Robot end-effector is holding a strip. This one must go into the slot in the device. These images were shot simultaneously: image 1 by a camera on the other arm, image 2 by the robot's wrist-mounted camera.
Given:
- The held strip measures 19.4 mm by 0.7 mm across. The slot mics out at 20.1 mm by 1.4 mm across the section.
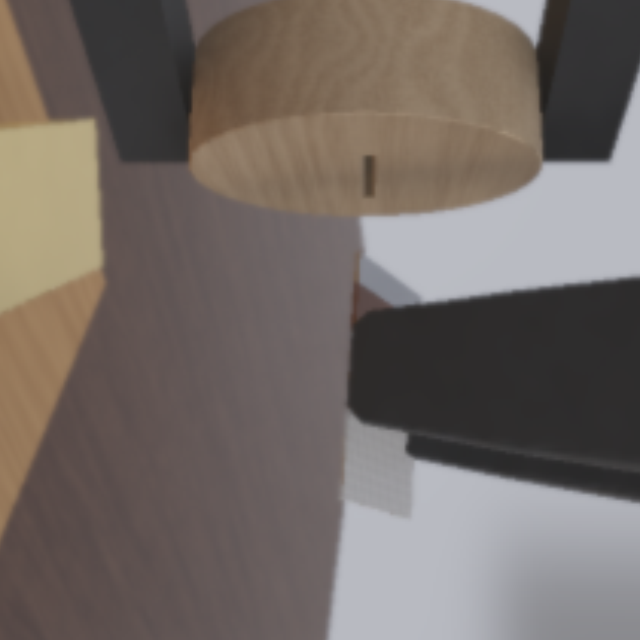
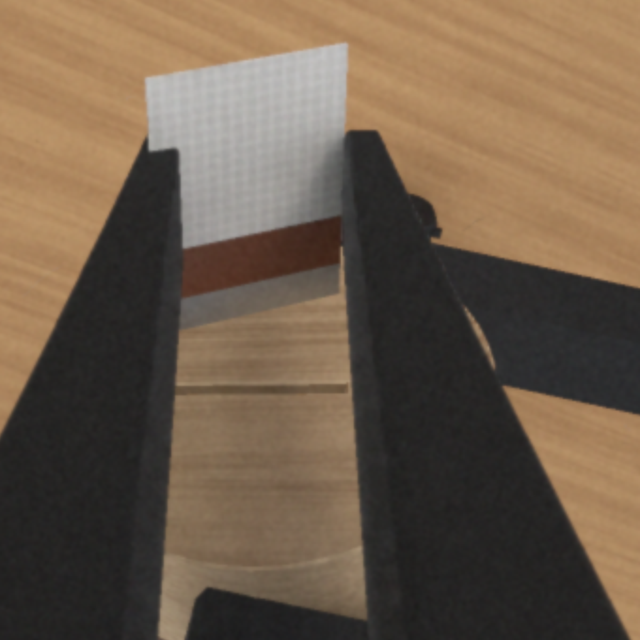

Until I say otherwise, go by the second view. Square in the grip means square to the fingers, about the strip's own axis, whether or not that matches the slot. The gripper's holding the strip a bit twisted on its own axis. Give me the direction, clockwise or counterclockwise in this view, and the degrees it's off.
Counterclockwise, 20°
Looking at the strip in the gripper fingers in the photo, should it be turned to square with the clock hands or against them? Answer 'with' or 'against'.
with
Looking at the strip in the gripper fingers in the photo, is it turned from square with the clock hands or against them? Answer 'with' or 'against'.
against
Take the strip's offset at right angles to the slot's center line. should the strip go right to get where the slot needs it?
no
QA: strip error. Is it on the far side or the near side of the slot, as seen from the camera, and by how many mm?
Near side, 3.2 mm
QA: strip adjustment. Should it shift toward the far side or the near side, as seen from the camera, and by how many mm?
Far side, 3.2 mm
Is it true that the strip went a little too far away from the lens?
No
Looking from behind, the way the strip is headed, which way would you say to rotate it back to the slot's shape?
Clockwise.
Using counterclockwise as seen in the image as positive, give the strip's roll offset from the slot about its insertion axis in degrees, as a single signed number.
26
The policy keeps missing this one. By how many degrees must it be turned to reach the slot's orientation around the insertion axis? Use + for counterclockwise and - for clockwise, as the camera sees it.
-26°
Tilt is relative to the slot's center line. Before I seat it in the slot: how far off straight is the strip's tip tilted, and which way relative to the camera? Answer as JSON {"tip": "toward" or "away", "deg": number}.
{"tip": "toward", "deg": 2}
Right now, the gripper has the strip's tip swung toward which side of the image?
Left
